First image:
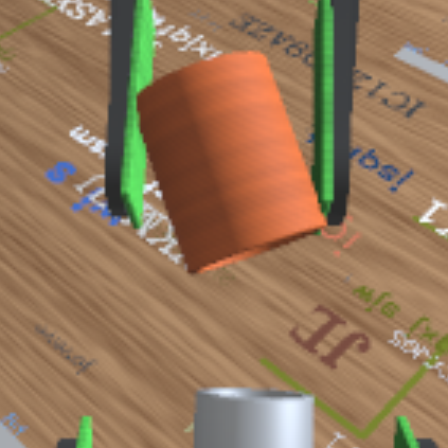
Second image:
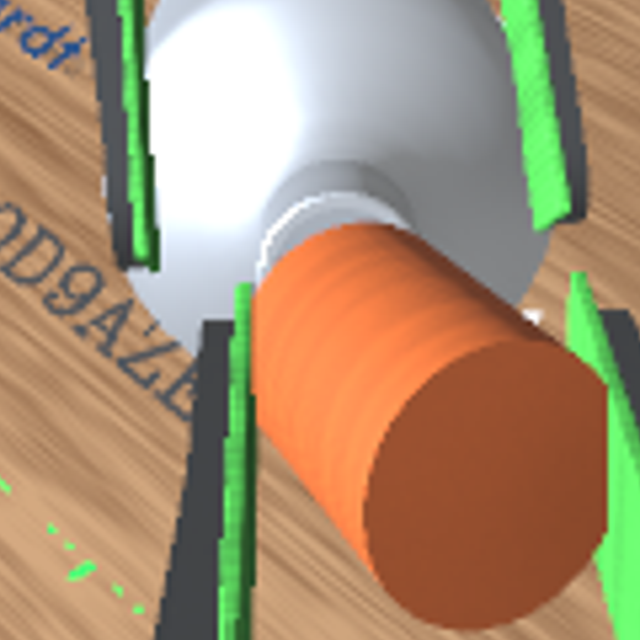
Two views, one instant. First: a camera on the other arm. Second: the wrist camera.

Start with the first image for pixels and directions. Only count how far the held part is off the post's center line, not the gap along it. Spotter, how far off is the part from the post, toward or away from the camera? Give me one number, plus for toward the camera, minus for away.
+2 mm
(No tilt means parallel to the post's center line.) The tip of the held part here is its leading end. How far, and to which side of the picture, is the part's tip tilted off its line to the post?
21° to the right
